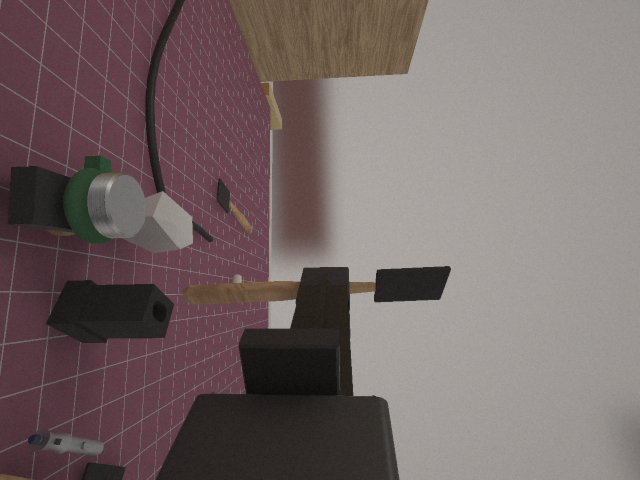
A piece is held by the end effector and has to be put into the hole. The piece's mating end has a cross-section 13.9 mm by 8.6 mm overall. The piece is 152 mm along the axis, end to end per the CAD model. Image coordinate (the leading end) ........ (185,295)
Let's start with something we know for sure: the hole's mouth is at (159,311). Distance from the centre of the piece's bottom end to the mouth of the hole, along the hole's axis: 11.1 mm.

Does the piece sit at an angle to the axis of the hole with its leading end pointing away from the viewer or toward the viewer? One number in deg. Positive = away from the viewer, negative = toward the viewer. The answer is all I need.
-1

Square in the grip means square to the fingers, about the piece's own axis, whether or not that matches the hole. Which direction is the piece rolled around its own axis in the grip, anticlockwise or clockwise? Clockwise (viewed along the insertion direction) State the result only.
Anticlockwise

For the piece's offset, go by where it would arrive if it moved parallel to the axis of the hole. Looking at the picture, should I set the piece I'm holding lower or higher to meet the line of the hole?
lower

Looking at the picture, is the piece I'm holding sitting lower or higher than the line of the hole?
higher

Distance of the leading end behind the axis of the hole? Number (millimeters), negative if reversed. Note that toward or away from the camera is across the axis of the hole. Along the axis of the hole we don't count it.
+7.2

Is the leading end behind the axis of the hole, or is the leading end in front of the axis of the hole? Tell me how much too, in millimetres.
Behind, 7.2 mm

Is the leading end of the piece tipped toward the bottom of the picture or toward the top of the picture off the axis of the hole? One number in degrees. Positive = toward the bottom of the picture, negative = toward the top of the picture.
+2

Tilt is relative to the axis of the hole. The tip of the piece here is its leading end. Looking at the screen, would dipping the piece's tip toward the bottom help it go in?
No

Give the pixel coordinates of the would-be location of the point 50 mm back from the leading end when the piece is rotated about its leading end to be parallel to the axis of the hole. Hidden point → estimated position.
(268,294)
